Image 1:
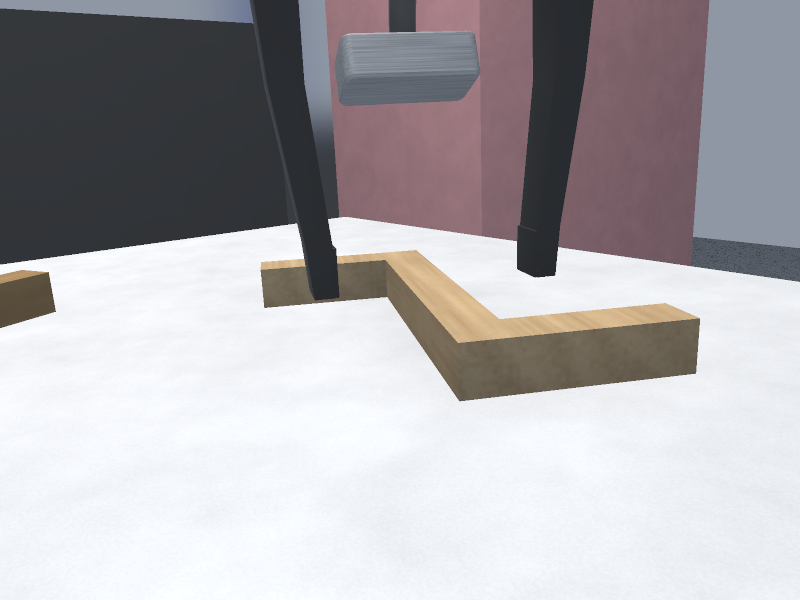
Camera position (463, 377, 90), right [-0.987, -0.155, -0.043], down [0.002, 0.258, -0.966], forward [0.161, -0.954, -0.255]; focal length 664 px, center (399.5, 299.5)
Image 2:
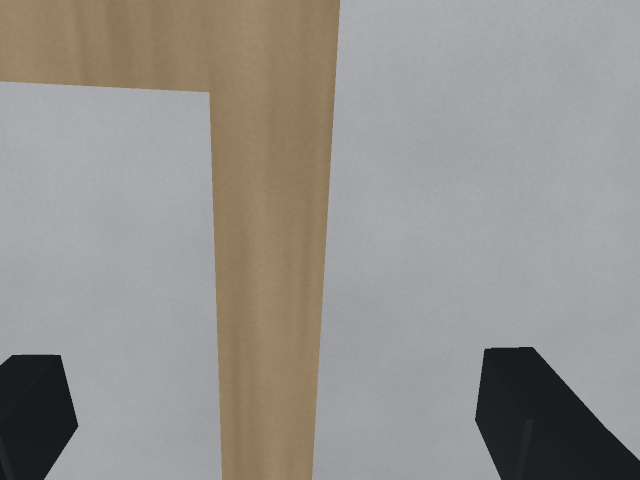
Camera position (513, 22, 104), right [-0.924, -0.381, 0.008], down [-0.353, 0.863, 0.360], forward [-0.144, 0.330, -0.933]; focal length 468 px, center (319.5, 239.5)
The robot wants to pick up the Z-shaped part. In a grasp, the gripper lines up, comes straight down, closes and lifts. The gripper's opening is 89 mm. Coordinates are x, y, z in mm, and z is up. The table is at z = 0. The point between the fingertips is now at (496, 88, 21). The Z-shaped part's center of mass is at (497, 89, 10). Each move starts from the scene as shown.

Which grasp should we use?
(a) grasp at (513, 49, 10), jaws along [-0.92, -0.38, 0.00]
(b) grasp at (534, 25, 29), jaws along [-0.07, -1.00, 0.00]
(a)
